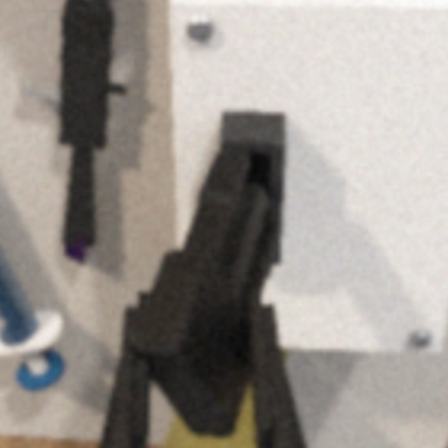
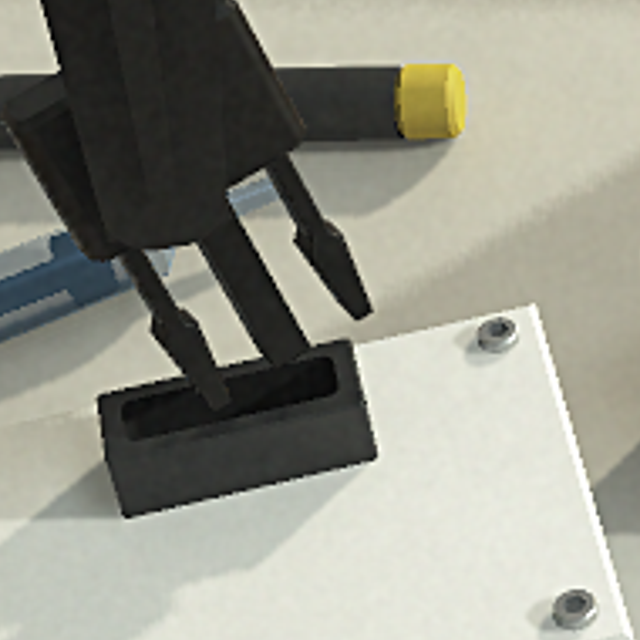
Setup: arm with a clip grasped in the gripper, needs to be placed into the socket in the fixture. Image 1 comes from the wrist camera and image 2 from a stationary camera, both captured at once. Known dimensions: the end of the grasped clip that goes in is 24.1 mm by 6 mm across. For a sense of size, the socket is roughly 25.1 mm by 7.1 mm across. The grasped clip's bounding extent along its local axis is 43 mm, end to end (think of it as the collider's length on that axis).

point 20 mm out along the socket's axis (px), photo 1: (248, 278)
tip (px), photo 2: (286, 352)
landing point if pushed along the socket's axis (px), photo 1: (251, 174)
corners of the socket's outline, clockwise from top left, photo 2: (119, 402), (331, 353), (340, 393), (125, 443)
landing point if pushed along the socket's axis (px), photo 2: (294, 382)
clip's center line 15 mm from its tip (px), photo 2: (228, 251)
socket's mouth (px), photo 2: (230, 398)
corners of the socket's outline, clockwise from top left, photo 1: (232, 152), (272, 153), (268, 257), (232, 256)

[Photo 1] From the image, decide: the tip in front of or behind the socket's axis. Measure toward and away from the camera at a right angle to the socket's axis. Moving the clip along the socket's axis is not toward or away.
in front

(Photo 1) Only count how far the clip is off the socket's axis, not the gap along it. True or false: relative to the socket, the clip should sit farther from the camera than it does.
True
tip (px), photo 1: (250, 191)
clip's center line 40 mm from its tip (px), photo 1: (188, 381)

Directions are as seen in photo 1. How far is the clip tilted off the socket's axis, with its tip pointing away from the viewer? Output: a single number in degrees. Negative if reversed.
-14.1

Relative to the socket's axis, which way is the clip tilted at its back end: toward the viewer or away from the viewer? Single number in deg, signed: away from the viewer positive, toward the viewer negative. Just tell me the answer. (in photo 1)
14.1

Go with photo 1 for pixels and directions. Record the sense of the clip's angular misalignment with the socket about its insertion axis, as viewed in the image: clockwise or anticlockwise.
anticlockwise

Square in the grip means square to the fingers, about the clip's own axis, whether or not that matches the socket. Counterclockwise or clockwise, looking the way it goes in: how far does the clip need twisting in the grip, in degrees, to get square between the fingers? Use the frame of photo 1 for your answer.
clockwise, 20.6 degrees
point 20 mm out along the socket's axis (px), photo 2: (195, 274)
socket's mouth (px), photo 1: (251, 206)

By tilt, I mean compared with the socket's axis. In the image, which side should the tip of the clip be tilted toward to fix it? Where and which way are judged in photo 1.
Left

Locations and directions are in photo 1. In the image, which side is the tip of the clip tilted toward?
Right
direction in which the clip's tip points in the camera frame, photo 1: [0.28, -0.79, 0.54]
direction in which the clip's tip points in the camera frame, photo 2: [0.32, 0.78, 0.54]

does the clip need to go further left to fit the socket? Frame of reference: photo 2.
yes

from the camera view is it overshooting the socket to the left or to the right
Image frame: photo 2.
to the right
